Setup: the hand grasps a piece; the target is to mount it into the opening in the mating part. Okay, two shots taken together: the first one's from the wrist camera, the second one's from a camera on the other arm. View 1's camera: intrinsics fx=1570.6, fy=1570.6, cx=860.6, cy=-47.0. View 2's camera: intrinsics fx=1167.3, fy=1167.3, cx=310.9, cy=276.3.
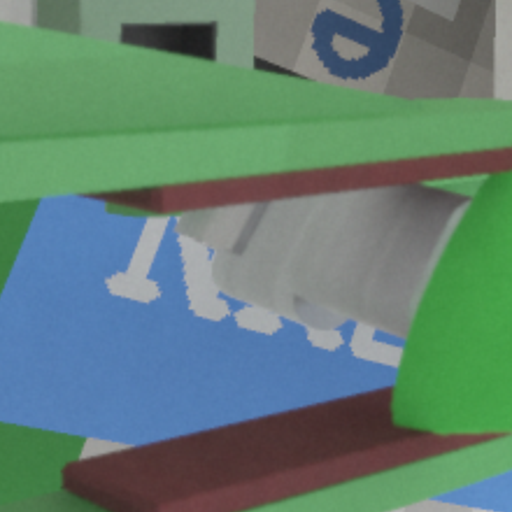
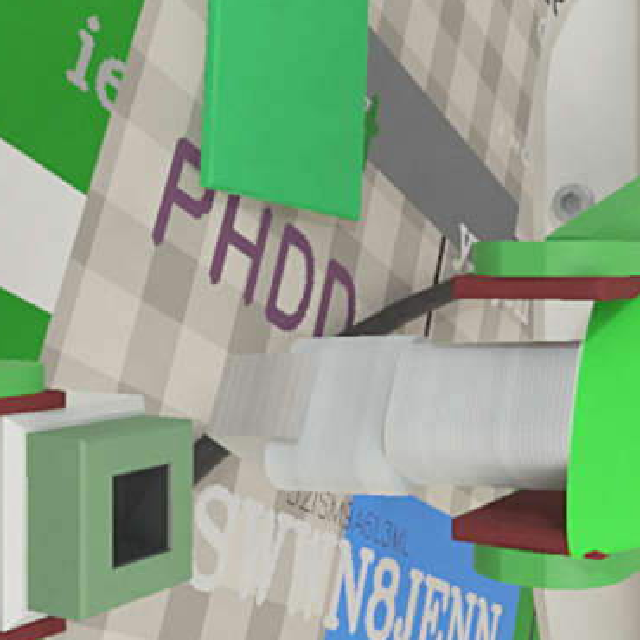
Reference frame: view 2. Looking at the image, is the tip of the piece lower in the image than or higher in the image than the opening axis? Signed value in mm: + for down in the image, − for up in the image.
-9.0

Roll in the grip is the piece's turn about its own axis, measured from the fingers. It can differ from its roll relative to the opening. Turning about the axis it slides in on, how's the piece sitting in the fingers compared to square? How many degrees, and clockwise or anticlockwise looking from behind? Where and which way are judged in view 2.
30 degrees clockwise

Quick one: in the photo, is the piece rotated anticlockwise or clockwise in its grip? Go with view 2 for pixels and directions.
It's rotated clockwise in its grip.

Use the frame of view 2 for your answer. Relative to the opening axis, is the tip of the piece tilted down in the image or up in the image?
down

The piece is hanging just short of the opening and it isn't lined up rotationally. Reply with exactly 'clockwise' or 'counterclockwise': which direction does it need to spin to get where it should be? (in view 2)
counterclockwise

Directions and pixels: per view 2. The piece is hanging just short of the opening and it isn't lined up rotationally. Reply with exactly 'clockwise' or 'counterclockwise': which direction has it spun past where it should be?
clockwise

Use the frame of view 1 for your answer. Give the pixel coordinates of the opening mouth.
(169, 72)

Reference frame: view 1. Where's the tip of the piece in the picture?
(233, 204)

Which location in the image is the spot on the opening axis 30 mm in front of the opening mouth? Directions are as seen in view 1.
(398, 96)

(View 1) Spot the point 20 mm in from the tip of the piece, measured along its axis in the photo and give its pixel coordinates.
(392, 254)

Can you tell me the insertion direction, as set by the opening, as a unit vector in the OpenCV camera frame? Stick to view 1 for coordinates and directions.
[-0.78, -0.01, 0.63]

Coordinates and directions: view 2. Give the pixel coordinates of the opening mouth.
(142, 514)

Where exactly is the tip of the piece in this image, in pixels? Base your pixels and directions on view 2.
(238, 412)

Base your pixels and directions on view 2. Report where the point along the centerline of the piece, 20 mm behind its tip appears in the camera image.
(469, 414)

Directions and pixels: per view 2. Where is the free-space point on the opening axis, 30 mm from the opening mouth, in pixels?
(472, 561)

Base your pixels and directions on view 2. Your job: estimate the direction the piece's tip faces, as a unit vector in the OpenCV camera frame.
[-0.85, 0.05, 0.52]

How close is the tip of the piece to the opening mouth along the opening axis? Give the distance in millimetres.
9.8 mm

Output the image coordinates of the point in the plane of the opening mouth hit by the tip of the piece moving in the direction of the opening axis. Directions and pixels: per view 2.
(143, 404)

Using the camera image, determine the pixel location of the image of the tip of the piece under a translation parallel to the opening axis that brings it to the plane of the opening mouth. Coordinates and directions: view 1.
(167, 191)

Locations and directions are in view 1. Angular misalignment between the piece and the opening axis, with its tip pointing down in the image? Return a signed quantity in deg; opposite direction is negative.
-3
